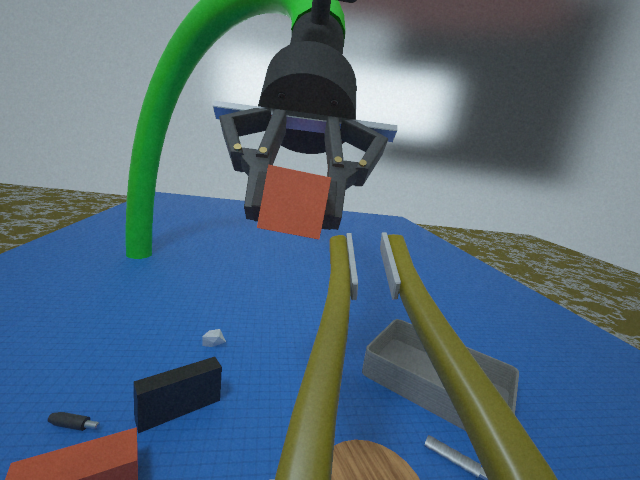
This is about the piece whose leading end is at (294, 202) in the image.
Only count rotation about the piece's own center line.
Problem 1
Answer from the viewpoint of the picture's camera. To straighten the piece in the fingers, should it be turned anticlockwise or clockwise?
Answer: Anticlockwise
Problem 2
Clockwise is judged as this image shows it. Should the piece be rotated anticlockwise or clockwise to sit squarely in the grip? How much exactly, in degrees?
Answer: Anticlockwise, 4°
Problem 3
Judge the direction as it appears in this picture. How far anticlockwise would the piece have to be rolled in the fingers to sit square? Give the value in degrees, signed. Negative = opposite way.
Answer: 4
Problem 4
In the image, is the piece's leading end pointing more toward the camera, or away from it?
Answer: Toward
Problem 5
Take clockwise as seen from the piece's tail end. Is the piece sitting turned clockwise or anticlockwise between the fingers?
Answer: Anticlockwise
